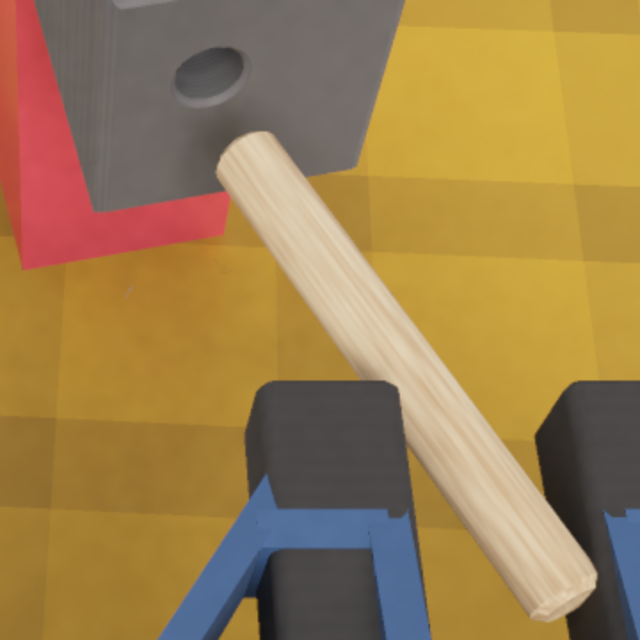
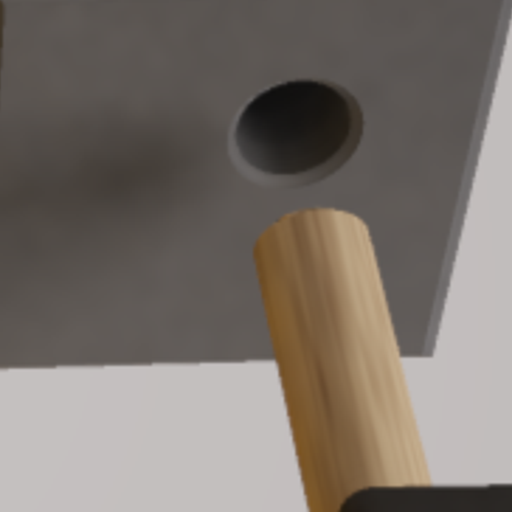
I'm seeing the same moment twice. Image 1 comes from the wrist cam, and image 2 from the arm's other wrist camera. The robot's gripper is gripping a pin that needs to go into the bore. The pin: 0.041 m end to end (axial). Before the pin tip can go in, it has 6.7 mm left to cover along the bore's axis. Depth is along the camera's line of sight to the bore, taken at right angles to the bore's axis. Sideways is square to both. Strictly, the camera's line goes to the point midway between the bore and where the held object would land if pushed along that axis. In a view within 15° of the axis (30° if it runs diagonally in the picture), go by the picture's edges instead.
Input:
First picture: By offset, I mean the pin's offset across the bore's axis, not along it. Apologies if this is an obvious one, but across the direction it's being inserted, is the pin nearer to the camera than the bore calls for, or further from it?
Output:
further
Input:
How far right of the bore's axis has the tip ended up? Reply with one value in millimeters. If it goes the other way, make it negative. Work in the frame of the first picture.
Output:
0.4
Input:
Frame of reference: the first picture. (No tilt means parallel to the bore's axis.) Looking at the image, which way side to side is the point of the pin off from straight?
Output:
Left
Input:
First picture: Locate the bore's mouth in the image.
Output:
(210, 78)
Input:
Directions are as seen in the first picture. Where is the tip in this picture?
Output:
(241, 151)
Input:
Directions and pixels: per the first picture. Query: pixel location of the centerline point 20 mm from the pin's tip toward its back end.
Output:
(388, 354)
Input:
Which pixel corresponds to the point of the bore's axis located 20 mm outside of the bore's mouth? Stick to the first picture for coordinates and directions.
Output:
(284, 292)
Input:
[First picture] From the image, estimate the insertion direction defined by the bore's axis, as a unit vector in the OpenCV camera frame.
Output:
[-0.20, -0.88, 0.43]
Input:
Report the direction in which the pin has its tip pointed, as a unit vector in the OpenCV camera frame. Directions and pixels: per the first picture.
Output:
[-0.45, -0.80, 0.40]
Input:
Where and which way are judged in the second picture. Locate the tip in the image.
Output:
(307, 233)
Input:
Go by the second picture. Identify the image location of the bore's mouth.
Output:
(295, 134)
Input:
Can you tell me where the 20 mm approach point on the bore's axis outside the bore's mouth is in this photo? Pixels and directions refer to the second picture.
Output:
(403, 423)
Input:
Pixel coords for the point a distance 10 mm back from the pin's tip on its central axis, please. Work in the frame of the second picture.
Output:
(352, 422)
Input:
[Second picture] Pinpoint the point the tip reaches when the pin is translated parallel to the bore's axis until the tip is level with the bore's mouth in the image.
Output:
(276, 146)
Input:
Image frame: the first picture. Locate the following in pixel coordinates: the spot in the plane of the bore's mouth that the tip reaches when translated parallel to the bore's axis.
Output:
(218, 84)
